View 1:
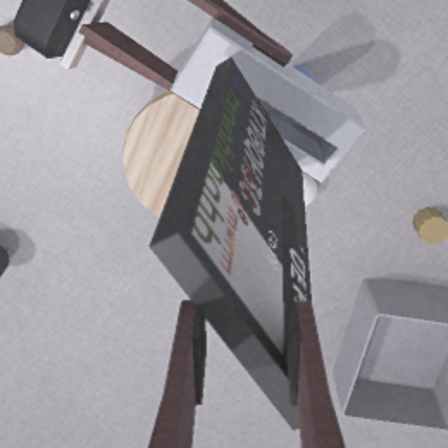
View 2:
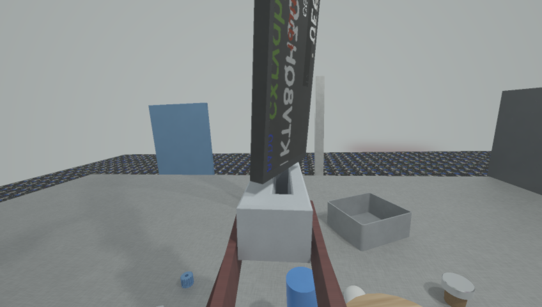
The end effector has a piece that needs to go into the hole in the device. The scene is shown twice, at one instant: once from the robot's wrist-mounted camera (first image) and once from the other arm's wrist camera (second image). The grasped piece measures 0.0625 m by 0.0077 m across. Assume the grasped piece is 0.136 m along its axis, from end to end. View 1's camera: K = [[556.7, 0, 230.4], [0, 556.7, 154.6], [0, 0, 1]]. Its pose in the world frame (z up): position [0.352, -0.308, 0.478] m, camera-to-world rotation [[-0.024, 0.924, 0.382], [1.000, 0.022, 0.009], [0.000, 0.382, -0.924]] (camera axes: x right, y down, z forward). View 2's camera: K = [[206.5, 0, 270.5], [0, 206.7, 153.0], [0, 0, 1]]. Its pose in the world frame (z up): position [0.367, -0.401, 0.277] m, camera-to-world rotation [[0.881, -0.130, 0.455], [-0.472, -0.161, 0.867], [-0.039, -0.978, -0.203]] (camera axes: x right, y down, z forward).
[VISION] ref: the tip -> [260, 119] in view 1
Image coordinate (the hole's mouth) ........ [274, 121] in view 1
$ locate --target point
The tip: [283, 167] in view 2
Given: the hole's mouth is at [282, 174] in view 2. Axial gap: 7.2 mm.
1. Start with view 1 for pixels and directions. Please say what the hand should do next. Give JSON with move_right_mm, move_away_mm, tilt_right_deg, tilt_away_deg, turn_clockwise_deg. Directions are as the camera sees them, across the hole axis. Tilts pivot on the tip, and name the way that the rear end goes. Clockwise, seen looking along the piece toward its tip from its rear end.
{"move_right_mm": 6.2, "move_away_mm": 4.5, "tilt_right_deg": 4, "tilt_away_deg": -1, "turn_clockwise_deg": -25}
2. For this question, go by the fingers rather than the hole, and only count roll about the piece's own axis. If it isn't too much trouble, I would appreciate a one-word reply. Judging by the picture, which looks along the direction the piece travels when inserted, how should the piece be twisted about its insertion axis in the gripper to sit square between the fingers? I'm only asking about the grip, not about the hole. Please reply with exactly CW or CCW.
CW
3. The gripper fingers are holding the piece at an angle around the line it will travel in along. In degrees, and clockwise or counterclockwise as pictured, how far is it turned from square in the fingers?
31 degrees, counterclockwise
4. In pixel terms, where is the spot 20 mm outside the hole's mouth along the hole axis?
[277, 138]
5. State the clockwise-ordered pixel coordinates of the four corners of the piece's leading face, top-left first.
[216, 65], [231, 56], [302, 170], [287, 177]
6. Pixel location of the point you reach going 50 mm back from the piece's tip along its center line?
[256, 170]
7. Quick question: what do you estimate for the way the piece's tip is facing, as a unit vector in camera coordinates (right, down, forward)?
[0.08, -0.43, 0.90]
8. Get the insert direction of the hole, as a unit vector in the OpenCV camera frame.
[0.02, -0.41, 0.91]
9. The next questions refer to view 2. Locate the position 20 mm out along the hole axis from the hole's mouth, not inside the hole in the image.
[282, 145]
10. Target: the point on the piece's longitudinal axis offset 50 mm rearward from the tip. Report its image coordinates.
[288, 83]
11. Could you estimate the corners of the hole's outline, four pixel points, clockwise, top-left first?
[276, 162], [288, 162], [291, 193], [271, 193]
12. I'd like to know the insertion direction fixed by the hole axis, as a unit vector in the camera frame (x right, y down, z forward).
[0.00, 0.98, 0.21]
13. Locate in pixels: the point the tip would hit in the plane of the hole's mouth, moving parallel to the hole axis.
[282, 178]
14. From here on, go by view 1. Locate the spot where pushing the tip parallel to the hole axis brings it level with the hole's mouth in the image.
[260, 114]
